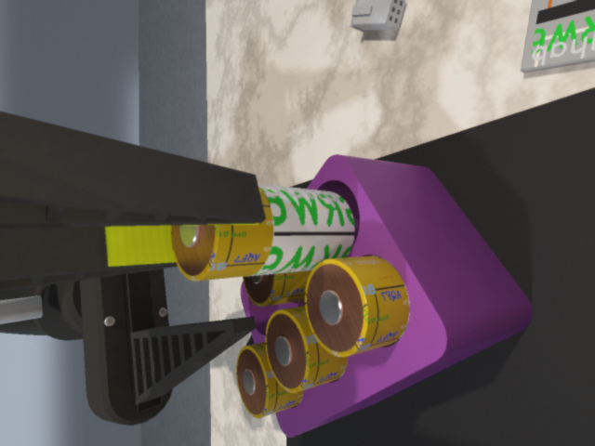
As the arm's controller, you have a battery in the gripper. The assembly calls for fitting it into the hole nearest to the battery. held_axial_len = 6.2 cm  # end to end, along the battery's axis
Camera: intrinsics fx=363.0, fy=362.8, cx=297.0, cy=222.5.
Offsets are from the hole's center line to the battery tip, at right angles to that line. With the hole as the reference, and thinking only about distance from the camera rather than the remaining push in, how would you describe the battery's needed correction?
Closer to the camera

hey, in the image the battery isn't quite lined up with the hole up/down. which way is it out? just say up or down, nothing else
down

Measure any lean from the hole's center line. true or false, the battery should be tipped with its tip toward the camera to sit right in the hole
true
